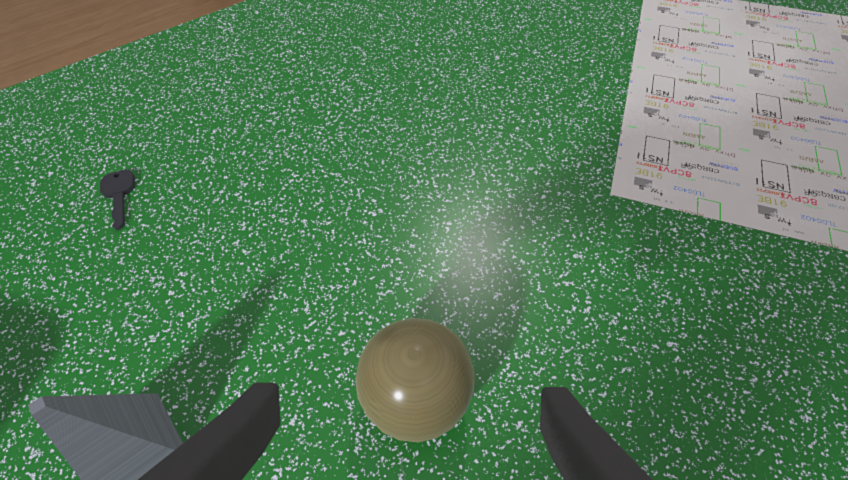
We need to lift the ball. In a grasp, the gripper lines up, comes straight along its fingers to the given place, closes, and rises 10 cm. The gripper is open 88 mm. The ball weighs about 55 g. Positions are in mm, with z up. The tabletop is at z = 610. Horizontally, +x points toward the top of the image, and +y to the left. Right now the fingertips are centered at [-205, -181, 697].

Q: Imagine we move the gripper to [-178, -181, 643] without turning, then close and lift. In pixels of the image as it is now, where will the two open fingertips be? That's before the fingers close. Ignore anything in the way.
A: [321, 380] and [512, 383]

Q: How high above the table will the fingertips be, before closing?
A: 33 mm

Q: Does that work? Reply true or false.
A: true
